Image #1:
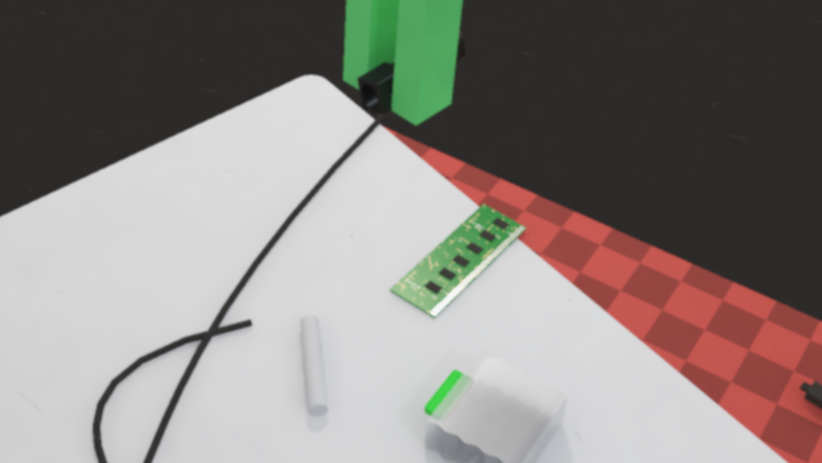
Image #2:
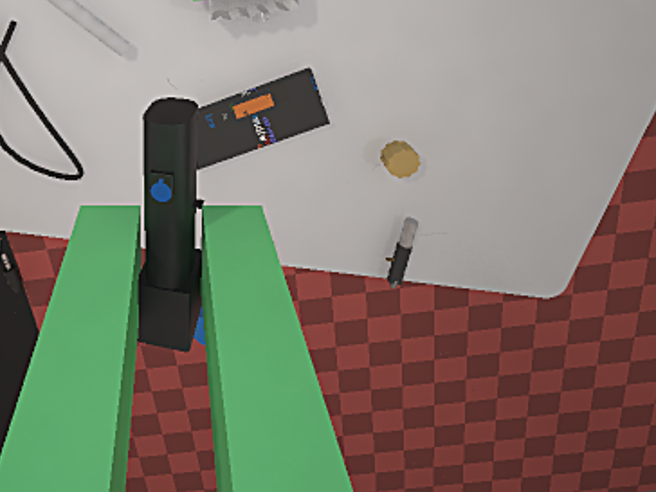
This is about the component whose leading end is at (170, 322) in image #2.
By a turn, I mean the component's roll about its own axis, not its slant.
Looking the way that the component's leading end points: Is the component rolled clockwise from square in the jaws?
Yes
